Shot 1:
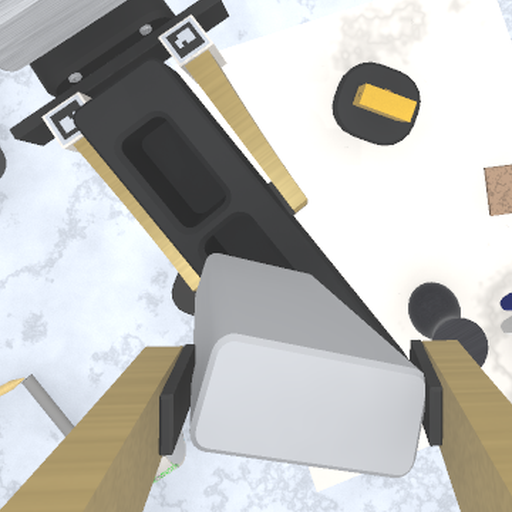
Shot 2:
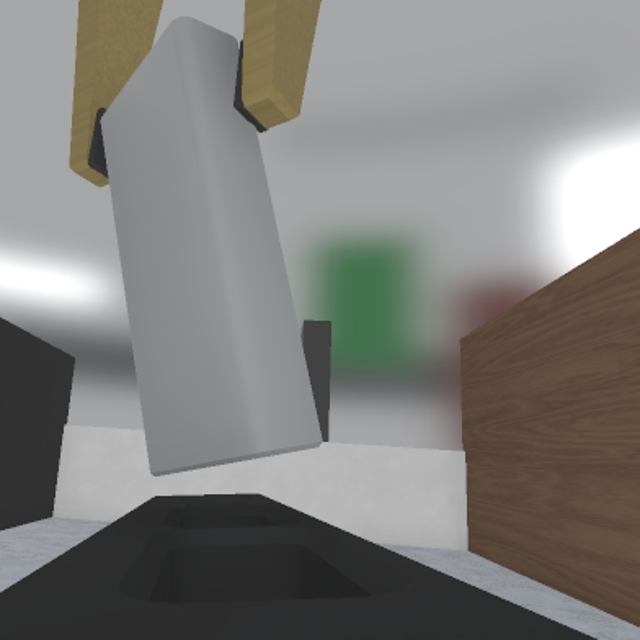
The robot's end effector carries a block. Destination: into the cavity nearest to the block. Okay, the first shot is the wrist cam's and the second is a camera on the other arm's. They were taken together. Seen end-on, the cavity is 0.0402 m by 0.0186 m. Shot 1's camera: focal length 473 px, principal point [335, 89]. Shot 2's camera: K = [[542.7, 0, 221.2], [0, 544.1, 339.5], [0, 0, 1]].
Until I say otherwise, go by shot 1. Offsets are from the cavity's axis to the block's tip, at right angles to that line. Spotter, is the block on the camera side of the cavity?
No
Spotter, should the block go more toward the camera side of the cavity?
Yes
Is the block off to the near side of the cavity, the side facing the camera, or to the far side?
far
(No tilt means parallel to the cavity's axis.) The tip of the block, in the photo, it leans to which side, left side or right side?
left
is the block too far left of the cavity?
no
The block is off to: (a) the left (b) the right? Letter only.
b
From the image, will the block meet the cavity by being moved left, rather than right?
Yes
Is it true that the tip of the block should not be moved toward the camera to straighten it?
No
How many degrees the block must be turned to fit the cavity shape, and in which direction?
35° clockwise
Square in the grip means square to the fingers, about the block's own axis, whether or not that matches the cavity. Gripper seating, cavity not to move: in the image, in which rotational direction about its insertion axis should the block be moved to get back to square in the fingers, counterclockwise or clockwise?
Counterclockwise
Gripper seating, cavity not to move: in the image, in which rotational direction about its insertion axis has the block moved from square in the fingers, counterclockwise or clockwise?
Clockwise
